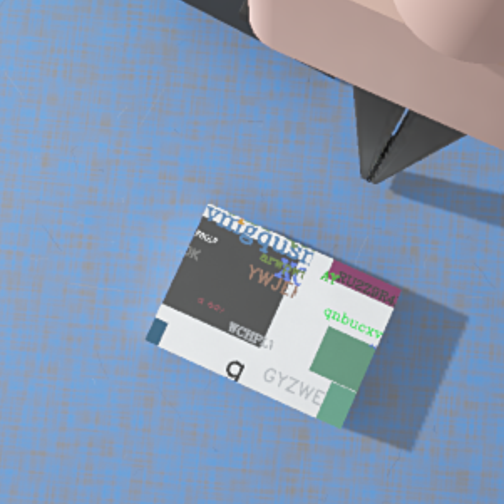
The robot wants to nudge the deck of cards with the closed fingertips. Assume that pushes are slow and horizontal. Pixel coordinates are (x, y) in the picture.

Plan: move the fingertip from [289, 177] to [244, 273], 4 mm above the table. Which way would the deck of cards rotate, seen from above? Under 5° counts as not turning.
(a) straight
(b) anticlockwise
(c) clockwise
b
